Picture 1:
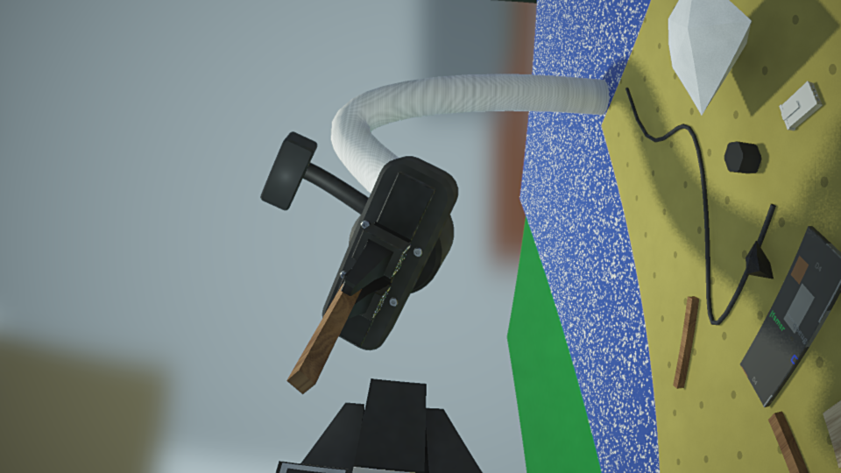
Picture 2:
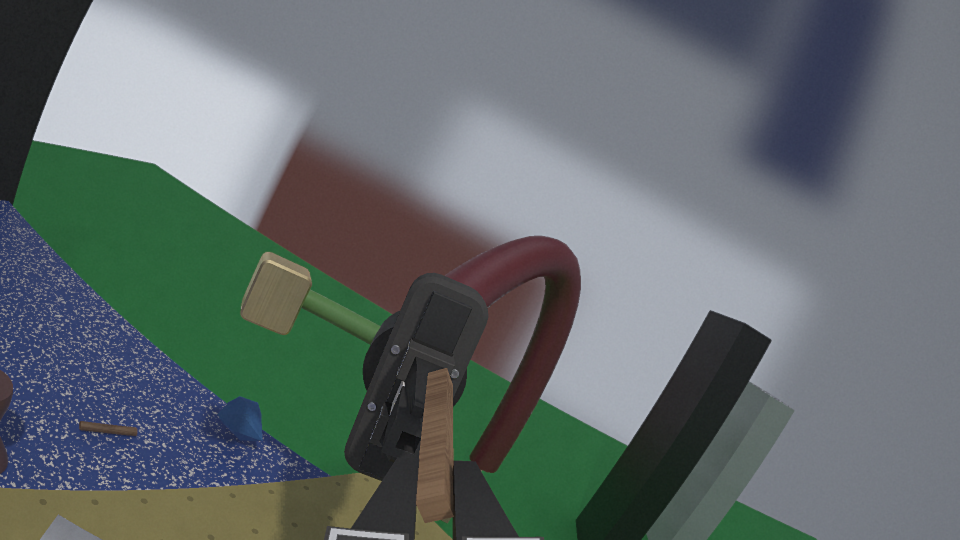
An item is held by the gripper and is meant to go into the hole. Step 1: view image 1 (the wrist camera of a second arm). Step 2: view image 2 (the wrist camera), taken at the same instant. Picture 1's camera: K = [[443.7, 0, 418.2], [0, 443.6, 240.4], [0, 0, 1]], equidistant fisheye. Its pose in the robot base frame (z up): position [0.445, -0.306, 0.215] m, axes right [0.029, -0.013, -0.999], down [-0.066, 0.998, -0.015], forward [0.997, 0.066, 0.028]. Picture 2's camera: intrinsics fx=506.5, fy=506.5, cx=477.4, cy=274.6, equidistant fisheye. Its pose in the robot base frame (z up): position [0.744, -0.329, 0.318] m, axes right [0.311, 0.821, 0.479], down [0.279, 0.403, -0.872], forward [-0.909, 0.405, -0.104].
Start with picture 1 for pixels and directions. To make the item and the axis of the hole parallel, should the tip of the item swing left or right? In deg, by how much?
right, 4 degrees
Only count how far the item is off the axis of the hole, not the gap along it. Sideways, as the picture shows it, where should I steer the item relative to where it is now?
Further right
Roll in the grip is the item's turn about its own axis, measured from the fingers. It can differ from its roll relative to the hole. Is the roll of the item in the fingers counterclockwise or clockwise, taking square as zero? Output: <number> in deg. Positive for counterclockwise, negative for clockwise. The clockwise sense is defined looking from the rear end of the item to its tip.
21
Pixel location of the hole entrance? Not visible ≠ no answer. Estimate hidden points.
(397, 401)
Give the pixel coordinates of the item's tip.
(300, 382)
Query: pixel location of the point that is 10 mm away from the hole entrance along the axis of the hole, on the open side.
(399, 382)
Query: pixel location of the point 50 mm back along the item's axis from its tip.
(337, 312)
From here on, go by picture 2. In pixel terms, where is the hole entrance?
(408, 442)
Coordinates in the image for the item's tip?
(440, 378)
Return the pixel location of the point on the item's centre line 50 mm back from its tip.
(437, 449)
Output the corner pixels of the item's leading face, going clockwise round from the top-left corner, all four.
(428, 372), (446, 367), (452, 384), (434, 389)
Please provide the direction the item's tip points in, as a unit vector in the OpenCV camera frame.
[-0.05, -0.21, 0.98]
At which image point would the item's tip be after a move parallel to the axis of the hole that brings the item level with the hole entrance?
(440, 374)
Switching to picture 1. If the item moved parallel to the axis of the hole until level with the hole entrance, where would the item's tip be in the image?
(297, 391)
